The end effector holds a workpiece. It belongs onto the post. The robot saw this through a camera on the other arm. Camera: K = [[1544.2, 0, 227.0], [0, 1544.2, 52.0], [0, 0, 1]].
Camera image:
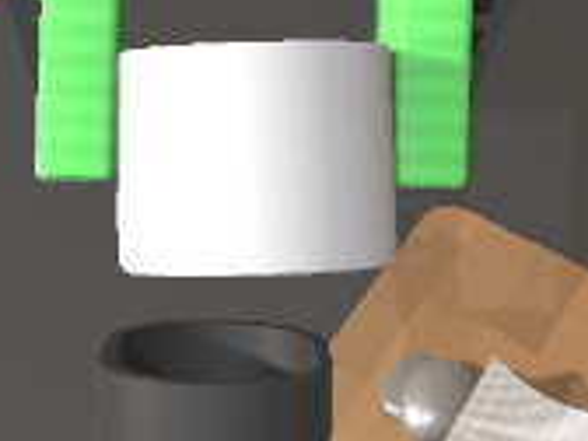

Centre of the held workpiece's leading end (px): [254, 263]
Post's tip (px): [216, 349]
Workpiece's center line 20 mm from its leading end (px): [247, 69]
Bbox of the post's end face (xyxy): [99, 319, 333, 385]
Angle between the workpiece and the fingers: 6°
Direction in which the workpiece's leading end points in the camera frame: [0.03, 1.00, -0.07]
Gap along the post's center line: 7.9 mm
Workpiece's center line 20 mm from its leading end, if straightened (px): [258, 69]
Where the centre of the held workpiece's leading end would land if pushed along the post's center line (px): [252, 340]

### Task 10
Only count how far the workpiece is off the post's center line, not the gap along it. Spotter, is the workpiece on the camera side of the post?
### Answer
No

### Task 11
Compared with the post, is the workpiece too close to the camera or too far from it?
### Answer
Too far

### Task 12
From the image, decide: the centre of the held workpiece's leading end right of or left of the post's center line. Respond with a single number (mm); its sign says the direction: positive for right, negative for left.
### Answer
3.6

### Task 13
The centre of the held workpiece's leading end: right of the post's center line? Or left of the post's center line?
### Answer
Right

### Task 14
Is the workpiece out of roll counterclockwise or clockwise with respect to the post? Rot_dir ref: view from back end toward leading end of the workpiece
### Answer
Counterclockwise

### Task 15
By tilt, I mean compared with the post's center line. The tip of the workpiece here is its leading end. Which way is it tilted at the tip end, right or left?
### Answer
right

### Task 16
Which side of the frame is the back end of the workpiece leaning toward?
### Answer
Left

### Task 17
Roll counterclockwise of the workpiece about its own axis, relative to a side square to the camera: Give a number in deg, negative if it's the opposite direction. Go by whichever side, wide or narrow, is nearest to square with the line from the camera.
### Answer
7
